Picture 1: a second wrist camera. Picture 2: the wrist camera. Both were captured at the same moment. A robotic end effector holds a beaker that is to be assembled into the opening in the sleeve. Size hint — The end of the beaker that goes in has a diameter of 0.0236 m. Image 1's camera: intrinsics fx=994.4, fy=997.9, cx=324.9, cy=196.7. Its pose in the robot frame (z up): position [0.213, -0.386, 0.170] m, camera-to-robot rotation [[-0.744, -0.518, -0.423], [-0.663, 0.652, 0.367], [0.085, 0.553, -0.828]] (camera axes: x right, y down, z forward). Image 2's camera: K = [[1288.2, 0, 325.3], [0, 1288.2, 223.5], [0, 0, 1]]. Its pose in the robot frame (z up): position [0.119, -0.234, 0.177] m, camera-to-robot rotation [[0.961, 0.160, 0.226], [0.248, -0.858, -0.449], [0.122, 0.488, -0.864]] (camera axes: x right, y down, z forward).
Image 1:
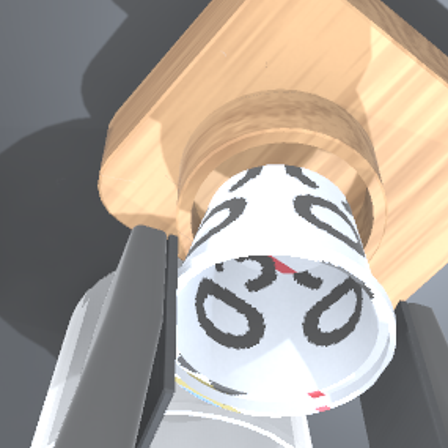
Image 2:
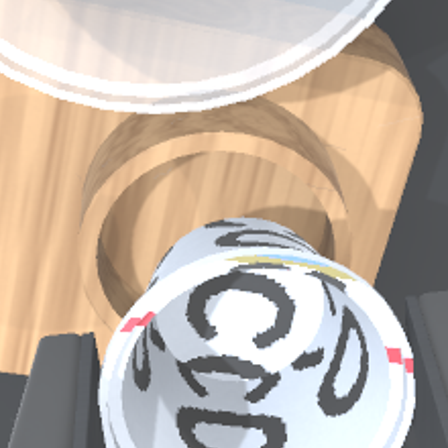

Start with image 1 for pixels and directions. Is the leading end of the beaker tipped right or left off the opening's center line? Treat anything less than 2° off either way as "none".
right

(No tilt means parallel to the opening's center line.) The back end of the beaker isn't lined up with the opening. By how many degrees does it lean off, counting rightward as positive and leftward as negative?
-5°

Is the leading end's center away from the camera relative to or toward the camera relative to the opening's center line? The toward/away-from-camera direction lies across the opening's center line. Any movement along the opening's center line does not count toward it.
toward

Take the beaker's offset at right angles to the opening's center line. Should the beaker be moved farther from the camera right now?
Yes

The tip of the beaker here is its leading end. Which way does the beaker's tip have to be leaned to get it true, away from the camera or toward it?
Away

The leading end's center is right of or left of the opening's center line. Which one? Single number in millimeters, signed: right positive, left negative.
-0.5

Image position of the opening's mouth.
(282, 221)

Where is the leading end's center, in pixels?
(280, 221)

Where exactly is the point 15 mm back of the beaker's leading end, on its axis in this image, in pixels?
(276, 287)

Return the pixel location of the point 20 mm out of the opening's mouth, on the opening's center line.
(289, 296)

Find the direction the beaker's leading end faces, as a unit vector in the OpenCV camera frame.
[0.00, -0.64, 0.77]

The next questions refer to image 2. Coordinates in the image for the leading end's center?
(239, 303)

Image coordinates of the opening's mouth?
(217, 258)

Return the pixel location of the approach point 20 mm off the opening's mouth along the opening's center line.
(225, 345)

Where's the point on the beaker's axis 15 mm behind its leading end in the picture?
(250, 357)

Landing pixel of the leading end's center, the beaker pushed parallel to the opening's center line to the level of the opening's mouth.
(236, 278)

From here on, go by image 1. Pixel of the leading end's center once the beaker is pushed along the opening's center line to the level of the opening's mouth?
(278, 201)
